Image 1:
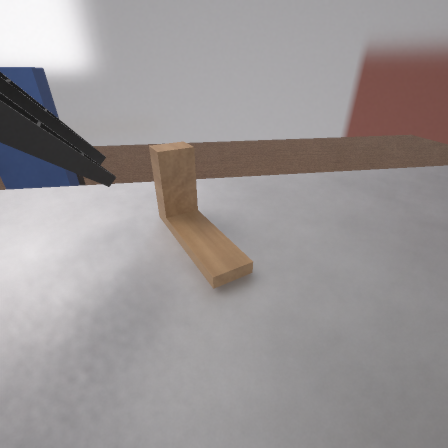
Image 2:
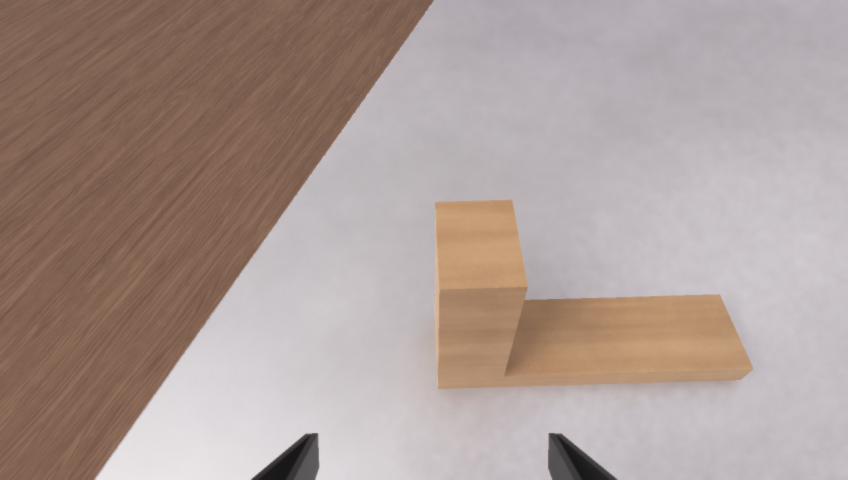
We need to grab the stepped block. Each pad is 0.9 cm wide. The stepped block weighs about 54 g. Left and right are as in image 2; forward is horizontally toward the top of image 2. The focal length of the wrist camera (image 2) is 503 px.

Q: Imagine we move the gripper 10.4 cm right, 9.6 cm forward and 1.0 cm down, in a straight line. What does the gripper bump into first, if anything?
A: The stepped block

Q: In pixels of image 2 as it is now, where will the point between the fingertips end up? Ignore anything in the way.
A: (699, 198)

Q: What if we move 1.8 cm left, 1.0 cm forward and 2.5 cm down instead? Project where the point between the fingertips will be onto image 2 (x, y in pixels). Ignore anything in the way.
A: (375, 441)

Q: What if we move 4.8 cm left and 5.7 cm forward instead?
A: (283, 270)

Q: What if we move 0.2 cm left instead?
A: (425, 450)

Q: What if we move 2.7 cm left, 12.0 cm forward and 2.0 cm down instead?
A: (368, 176)

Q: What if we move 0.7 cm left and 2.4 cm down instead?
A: (411, 473)

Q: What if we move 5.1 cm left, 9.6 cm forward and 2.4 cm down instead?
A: (308, 224)
